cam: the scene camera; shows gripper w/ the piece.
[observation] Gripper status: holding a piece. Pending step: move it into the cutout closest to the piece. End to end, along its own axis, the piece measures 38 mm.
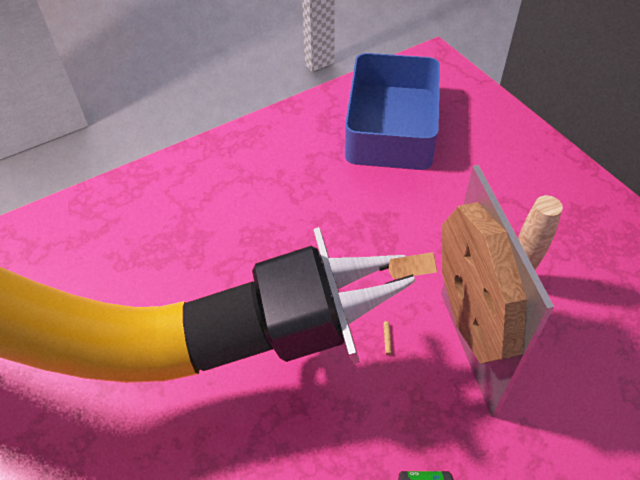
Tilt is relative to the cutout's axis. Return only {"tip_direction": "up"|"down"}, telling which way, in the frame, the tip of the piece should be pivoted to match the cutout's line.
{"tip_direction": "up"}

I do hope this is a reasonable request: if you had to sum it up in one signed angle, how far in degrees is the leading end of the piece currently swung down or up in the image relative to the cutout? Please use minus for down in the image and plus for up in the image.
-2°

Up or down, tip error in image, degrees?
Down 2°
